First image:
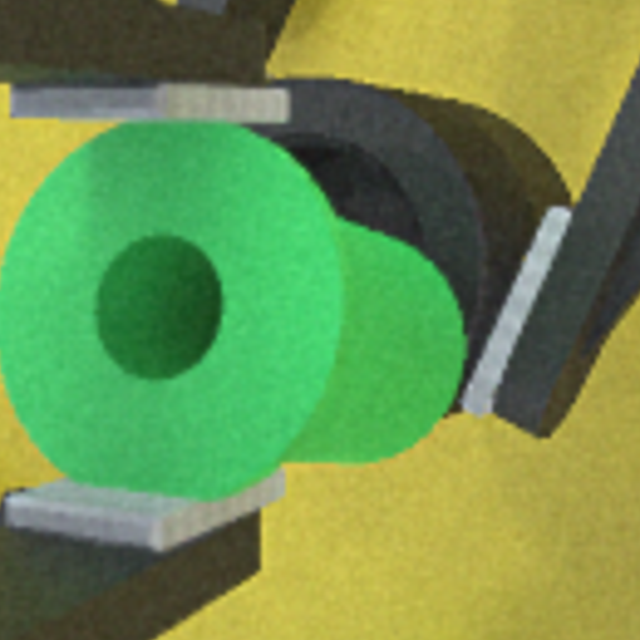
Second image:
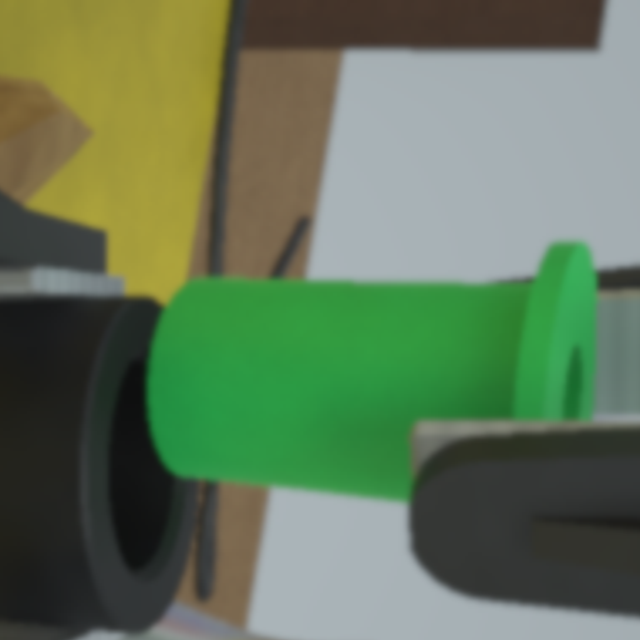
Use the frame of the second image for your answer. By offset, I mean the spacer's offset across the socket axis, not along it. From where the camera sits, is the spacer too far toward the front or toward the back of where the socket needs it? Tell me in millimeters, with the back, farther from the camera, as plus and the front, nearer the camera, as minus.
+3.3 mm
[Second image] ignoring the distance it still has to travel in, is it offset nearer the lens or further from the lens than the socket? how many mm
further from the lens, 3.3 mm
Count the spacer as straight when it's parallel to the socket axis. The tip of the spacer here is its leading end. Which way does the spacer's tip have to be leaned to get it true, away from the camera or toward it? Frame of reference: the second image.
Toward
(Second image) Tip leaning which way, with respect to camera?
Away from the camera.
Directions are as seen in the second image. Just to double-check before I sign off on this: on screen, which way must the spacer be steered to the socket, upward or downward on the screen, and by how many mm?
Downward, 8.4 mm
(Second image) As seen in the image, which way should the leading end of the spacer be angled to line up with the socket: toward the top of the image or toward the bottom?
bottom
